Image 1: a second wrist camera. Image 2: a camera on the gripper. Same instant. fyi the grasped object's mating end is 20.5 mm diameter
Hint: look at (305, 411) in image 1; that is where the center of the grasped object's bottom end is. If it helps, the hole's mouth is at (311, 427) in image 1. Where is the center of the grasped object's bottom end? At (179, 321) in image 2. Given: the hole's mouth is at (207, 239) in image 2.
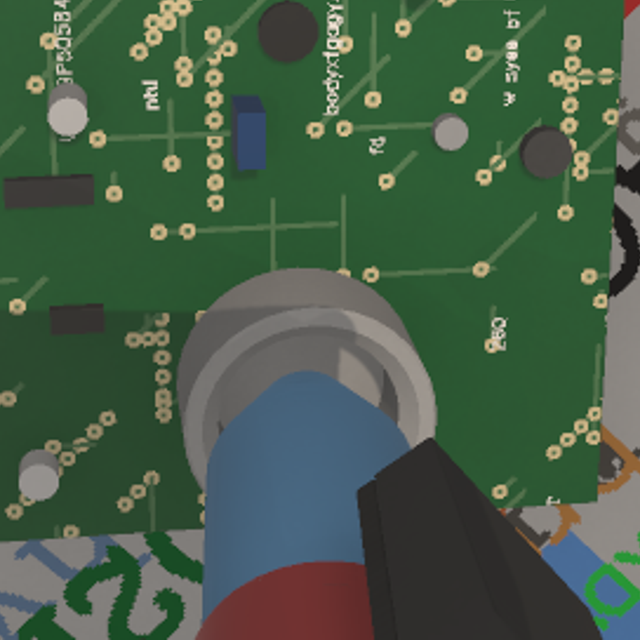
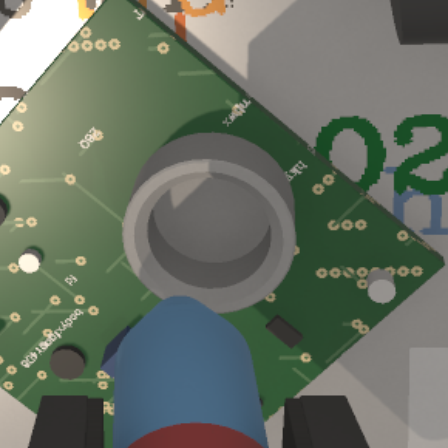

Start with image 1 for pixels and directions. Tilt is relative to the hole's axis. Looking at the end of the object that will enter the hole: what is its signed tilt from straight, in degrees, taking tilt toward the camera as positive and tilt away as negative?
3°
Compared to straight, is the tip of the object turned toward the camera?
Yes
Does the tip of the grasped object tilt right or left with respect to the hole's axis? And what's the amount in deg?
7° right
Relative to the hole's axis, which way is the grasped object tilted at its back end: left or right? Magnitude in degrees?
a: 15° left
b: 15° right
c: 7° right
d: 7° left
d
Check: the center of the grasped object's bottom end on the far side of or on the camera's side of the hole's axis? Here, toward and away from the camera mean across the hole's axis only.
Camera's side
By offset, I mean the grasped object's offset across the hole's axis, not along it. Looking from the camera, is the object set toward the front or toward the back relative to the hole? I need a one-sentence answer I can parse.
It is set toward the front.
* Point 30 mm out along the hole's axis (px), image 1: (358, 577)
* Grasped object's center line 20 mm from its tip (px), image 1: (315, 529)
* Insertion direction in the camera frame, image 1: [-0.10, -0.26, 0.96]
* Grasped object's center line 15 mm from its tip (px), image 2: (184, 378)
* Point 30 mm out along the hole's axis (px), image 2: (194, 340)
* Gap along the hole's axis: 12.5 mm
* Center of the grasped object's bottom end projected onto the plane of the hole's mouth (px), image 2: (186, 281)
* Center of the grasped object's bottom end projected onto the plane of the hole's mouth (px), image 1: (289, 358)
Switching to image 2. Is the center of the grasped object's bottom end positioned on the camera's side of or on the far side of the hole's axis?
Far side
